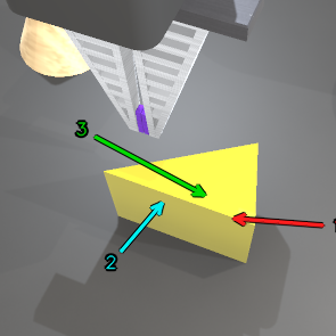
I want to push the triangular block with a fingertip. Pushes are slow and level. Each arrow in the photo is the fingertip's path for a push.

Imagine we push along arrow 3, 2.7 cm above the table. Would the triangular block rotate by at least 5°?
Yes.
